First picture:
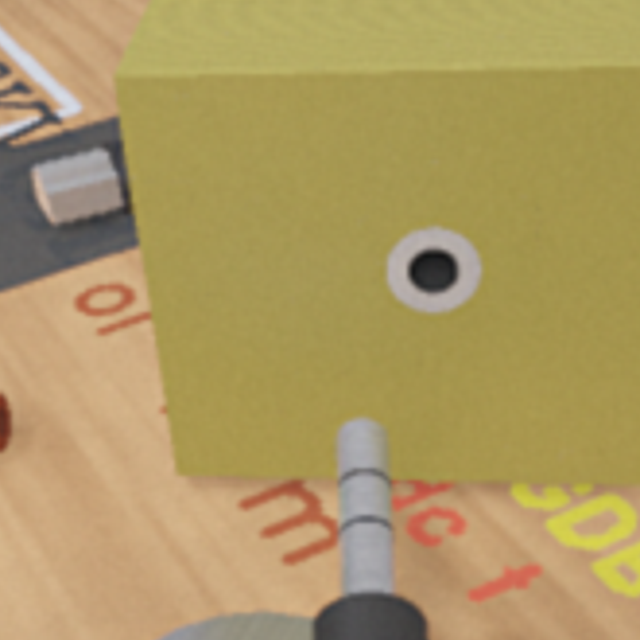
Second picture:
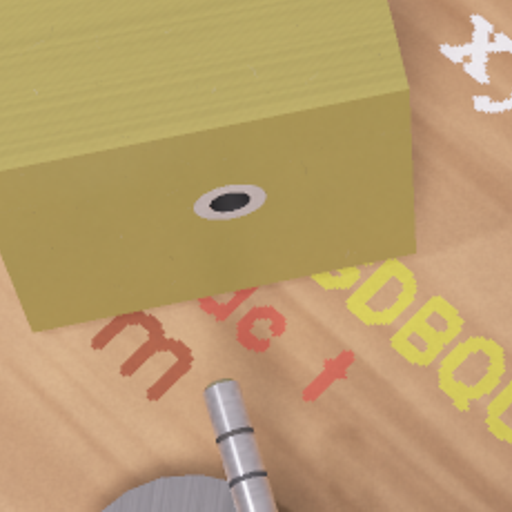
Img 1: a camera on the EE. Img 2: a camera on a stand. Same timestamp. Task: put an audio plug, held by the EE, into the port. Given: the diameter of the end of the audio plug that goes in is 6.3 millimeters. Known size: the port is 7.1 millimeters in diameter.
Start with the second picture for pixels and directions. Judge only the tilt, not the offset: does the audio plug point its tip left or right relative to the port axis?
left

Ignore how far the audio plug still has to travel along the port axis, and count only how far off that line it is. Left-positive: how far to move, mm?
-7.4 mm

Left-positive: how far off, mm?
7.4 mm

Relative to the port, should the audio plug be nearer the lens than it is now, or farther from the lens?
Nearer

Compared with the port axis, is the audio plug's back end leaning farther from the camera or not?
yes

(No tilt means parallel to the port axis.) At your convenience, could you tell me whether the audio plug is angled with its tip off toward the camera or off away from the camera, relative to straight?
Toward
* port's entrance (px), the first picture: x=433, y=271
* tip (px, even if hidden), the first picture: x=362, y=433
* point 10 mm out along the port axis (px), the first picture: x=430, y=312
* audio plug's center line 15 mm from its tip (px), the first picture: x=365, y=525
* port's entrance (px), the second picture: x=230, y=202
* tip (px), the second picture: x=219, y=383
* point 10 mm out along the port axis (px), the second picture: x=240, y=254
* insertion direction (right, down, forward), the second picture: [-0.21, -0.83, 0.51]
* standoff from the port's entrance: 30.3 mm
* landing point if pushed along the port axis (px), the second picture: x=189, y=221
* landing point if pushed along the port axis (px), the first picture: x=378, y=297

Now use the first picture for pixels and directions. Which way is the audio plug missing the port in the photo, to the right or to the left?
It's missing it to the left.

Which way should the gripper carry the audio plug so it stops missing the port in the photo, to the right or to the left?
It should carry it to the right.
